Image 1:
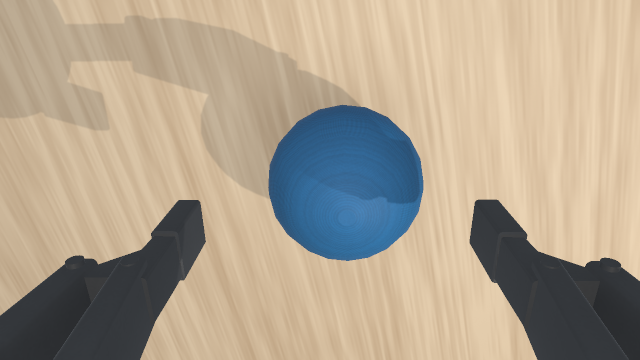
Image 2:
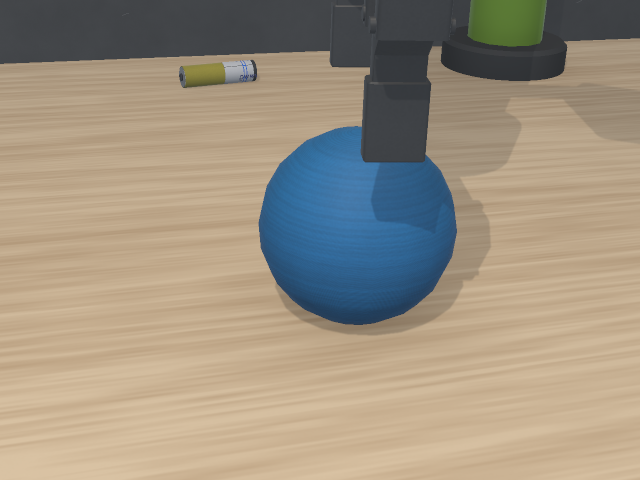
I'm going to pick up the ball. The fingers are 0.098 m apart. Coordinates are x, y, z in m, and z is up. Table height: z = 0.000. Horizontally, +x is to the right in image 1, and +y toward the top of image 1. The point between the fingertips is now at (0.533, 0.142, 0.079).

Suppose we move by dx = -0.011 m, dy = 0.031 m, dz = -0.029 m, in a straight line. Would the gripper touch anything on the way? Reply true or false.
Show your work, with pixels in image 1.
Path of the gripper's tip: (335, 221) to (310, 120)
Height above the table: 0.079 m to 0.050 m
Nothing is in the way.
Answer: false

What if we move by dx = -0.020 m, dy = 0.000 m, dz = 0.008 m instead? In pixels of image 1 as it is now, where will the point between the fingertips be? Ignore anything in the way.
(278, 232)

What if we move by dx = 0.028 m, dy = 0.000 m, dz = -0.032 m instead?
(400, 188)

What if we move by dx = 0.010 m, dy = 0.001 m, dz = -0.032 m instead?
(357, 186)

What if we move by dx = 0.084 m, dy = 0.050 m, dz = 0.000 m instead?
(606, 83)
